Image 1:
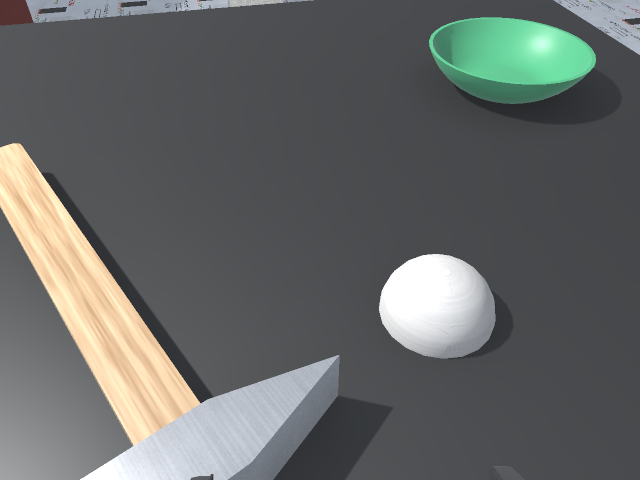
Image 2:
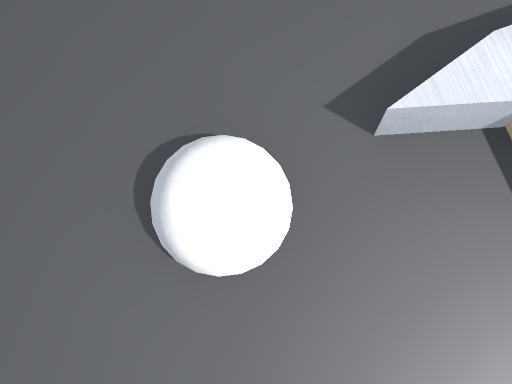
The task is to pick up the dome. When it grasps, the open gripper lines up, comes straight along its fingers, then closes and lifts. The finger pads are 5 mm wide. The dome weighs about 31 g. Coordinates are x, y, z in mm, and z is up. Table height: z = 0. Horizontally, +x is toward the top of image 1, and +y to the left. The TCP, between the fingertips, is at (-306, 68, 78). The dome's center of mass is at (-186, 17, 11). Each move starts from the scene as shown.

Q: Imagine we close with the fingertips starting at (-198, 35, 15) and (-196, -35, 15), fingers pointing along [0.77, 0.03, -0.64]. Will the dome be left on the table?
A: Yes.

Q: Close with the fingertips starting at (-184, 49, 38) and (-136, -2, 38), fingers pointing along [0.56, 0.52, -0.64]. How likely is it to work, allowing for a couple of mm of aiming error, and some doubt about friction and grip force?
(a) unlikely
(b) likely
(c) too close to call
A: a
